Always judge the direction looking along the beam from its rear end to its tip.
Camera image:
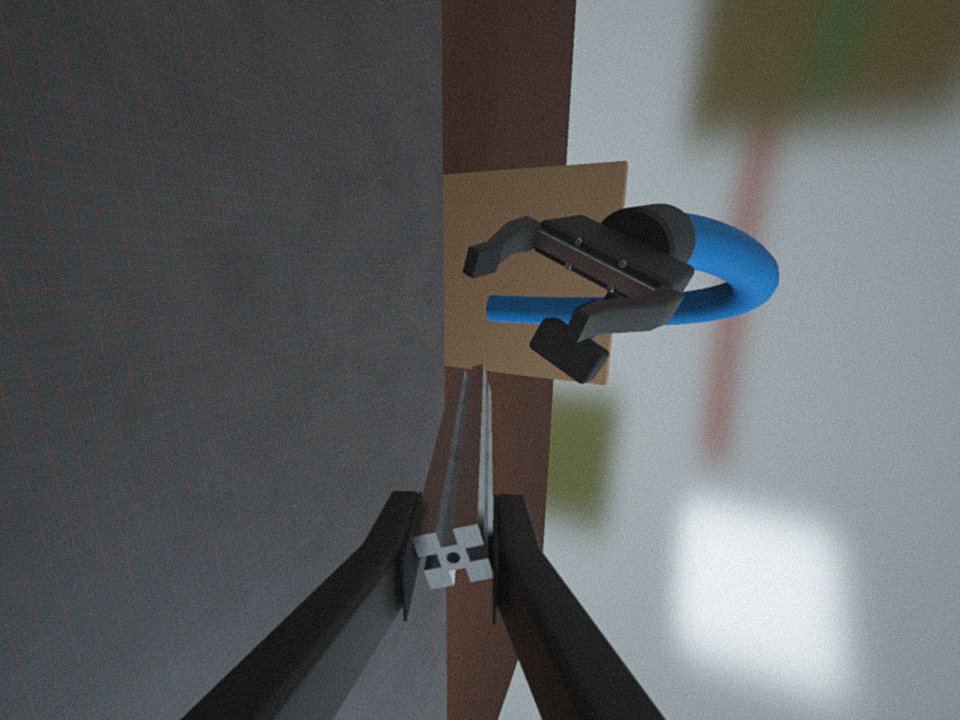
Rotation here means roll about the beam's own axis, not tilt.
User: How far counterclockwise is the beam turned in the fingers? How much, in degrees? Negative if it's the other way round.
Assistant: 16

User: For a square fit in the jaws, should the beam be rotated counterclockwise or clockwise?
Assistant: Clockwise

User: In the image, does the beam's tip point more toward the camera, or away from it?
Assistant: Away
